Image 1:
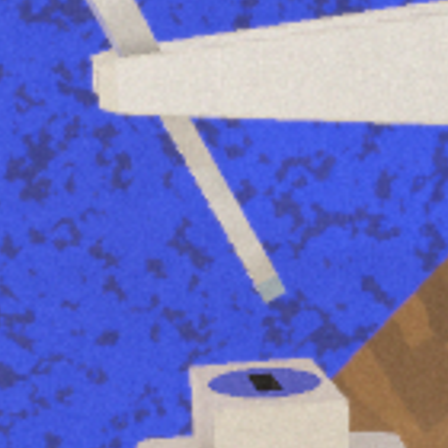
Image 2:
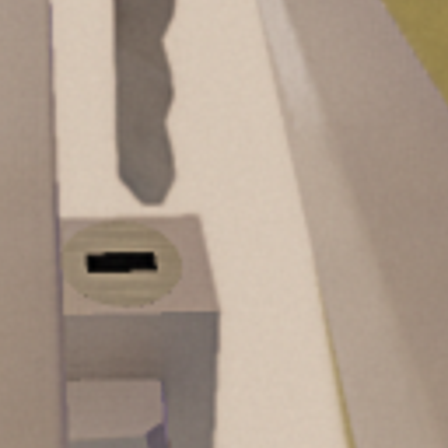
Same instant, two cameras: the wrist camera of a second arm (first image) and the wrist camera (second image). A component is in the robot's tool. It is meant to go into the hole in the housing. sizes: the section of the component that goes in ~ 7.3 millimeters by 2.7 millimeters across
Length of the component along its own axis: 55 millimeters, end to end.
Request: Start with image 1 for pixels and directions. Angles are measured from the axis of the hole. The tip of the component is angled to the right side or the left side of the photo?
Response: It is angled to the right side.

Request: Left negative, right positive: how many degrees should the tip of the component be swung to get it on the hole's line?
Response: -26°

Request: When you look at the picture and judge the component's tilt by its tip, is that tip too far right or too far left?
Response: The tip is too far right.

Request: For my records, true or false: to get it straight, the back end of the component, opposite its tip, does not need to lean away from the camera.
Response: False

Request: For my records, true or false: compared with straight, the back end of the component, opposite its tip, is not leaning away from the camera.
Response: True

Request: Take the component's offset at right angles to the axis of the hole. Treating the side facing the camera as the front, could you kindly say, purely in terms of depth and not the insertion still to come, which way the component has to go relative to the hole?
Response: Toward the front

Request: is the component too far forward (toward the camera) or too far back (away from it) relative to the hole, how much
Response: too far back, 3 mm

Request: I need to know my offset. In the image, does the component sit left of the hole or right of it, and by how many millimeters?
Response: Right of it, 1 mm

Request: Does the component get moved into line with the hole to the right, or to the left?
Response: left

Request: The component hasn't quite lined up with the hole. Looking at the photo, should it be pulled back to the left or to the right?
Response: It should be pulled back to the left.
